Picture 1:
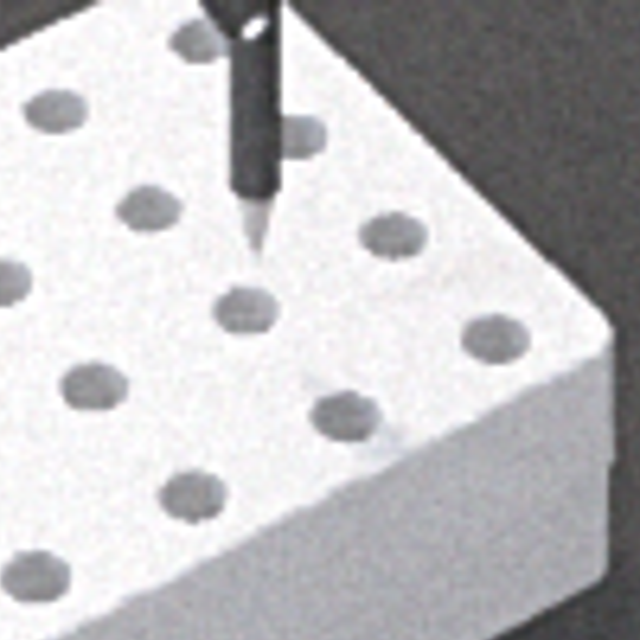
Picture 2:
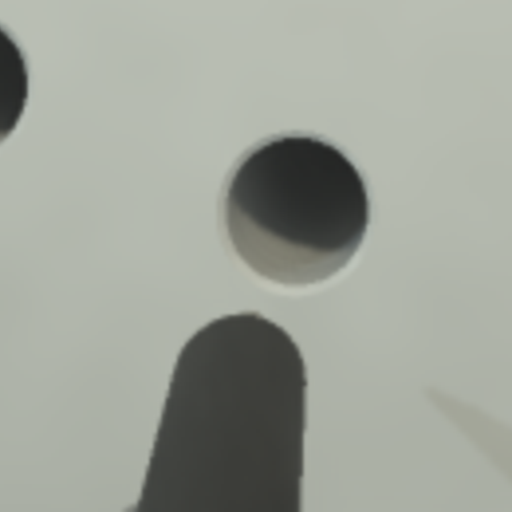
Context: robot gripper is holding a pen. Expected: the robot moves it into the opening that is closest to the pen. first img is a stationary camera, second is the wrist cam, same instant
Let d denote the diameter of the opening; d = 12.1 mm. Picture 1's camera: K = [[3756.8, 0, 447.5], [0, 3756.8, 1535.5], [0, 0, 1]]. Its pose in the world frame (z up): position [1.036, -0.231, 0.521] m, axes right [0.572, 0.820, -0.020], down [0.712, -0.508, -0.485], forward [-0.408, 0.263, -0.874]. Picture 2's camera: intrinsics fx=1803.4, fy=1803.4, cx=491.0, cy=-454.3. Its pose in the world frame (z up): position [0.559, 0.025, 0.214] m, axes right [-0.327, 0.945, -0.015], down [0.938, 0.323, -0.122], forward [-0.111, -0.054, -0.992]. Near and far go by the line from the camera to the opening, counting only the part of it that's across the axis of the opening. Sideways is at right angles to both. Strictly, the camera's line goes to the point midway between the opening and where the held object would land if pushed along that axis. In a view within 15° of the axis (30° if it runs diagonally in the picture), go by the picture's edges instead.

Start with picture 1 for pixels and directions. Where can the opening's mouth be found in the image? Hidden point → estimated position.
(246, 308)
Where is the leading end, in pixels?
(255, 267)
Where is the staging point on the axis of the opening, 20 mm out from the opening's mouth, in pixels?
(239, 216)
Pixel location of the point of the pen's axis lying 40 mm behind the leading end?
(254, 59)
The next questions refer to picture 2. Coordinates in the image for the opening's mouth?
(296, 213)
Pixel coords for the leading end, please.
(250, 312)
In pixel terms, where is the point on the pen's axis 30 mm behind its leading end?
(227, 459)
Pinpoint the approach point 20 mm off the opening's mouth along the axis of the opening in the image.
(262, 279)
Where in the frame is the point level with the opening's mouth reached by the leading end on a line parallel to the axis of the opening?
(272, 267)
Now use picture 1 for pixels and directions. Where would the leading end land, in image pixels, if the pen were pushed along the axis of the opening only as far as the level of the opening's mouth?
(260, 325)
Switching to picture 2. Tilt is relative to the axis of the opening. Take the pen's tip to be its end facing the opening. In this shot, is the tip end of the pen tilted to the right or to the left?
It's tilted to the left.
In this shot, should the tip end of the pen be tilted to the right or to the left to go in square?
It should be tilted to the right.
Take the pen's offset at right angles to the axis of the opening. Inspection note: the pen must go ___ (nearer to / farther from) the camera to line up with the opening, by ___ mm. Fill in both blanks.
Nearer to, 4.8 mm
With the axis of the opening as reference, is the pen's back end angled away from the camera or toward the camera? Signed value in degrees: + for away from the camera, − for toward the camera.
-3
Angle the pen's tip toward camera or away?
toward
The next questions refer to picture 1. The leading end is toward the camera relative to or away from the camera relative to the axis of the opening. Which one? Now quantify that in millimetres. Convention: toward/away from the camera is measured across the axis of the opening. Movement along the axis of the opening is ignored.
Toward, 4.3 mm
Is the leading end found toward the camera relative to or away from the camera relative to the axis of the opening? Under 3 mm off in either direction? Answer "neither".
Toward
